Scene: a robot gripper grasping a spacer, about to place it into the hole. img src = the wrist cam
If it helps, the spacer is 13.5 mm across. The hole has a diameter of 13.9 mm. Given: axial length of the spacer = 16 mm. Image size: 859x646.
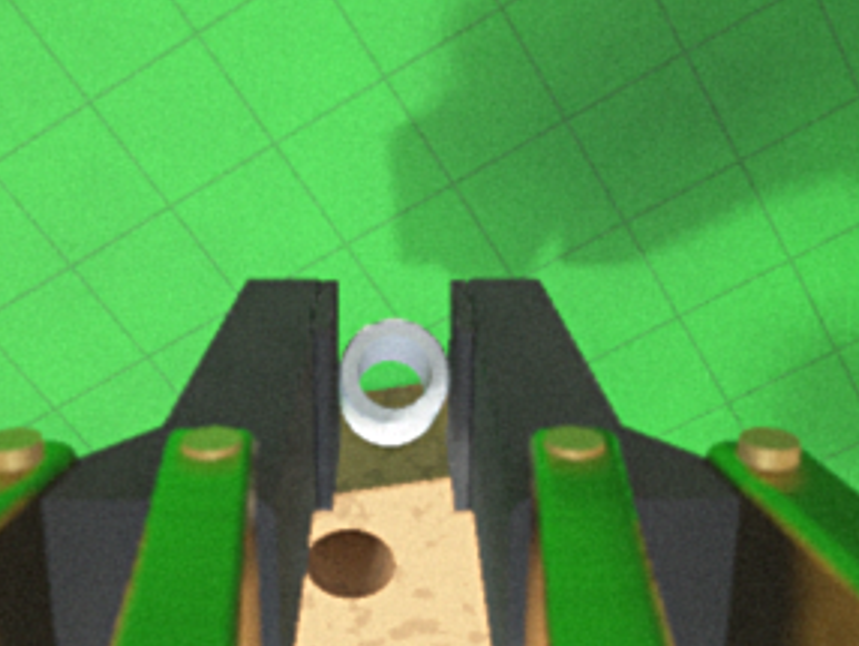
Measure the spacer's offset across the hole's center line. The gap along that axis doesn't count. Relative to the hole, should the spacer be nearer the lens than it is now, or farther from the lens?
Farther

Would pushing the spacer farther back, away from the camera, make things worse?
No

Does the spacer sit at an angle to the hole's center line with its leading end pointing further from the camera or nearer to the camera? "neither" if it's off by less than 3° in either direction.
further
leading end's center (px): [390, 393]
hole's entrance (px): [350, 564]
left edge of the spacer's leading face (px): [340, 390]
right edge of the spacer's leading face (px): [440, 396]
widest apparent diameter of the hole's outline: 91 px
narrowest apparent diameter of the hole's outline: 70 px
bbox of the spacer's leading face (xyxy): [340, 344, 440, 443]
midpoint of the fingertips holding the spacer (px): [393, 363]
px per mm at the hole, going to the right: 6.6
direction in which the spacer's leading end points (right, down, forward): [-0.06, 0.24, 0.97]
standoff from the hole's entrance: 4.6 mm
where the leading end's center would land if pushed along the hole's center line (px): [390, 375]
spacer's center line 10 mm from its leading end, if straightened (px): [389, 435]
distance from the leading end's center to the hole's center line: 34.2 mm
